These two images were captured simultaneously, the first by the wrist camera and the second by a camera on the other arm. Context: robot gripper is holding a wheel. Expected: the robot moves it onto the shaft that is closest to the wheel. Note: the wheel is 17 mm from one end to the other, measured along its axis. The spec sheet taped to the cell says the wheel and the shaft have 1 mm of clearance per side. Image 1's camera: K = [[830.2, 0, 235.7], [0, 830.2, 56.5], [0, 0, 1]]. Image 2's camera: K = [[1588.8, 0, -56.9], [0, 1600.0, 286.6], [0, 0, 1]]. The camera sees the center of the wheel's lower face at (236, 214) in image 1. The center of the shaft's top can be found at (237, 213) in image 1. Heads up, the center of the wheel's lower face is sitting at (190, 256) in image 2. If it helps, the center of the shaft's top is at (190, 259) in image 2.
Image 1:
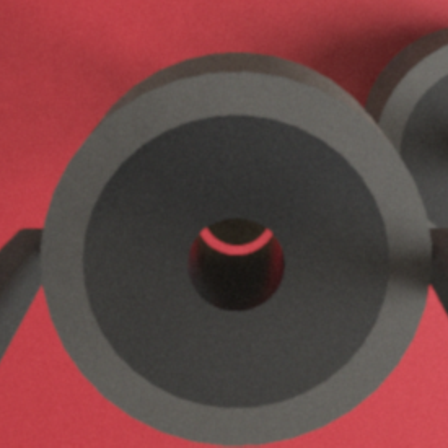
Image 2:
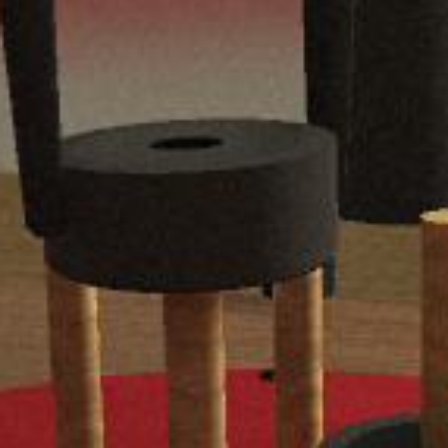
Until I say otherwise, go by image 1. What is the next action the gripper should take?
It's lined up and straight, so push it straight on.
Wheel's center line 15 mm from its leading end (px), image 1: (236, 257)
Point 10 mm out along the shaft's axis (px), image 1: (237, 240)
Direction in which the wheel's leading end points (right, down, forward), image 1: [0.00, -0.14, 0.99]
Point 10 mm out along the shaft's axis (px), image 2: (188, 195)
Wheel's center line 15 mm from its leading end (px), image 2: (186, 159)
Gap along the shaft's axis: 0.05 cm
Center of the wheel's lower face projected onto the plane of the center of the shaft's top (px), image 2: (190, 259)
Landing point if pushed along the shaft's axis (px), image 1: (236, 213)
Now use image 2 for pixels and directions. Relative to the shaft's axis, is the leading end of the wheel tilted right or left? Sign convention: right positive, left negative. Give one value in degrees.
0
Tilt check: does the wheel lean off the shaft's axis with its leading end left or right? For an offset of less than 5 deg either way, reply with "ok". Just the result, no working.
ok
